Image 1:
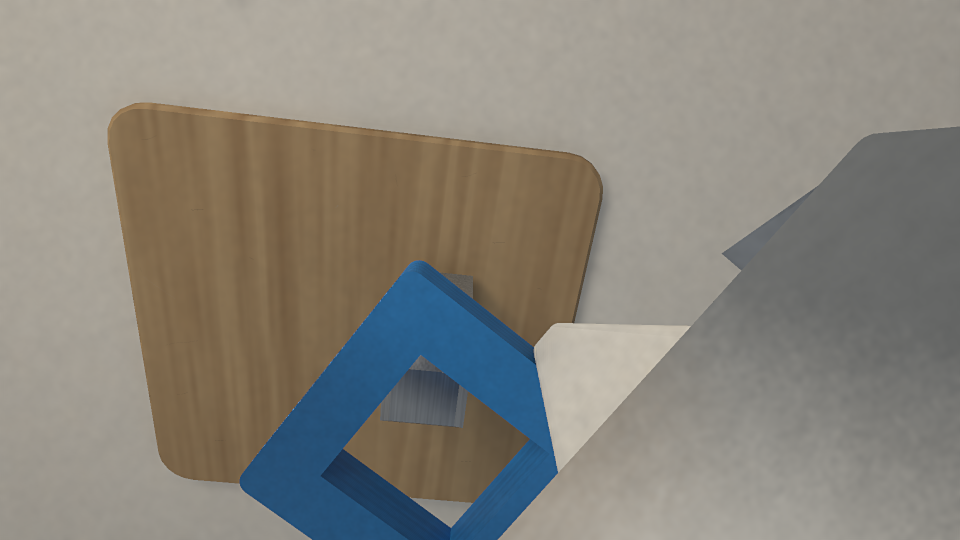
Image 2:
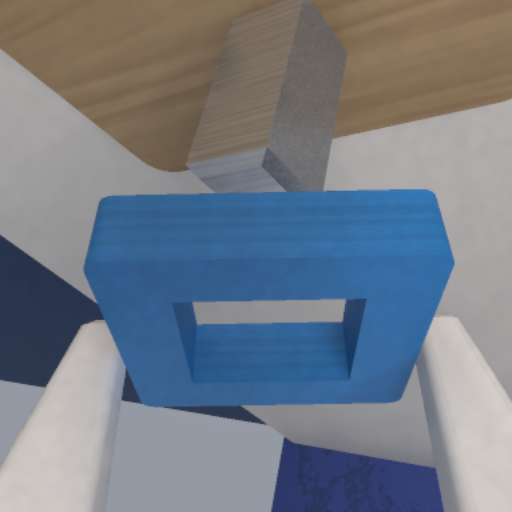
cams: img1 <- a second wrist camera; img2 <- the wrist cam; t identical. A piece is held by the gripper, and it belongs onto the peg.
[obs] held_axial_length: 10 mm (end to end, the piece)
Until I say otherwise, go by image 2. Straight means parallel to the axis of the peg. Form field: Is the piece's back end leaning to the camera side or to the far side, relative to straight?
The back end leans 13° to the camera side.
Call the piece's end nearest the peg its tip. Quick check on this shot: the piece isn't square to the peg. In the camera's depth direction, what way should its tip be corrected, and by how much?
Toward the camera, 13°
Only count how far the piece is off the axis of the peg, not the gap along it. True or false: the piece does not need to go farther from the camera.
False
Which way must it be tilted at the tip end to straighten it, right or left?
right
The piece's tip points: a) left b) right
a
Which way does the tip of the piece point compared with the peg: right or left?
Left
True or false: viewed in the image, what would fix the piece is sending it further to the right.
False
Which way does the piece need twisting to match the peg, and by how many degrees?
Counterclockwise, 32°
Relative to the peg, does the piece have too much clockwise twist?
Yes.
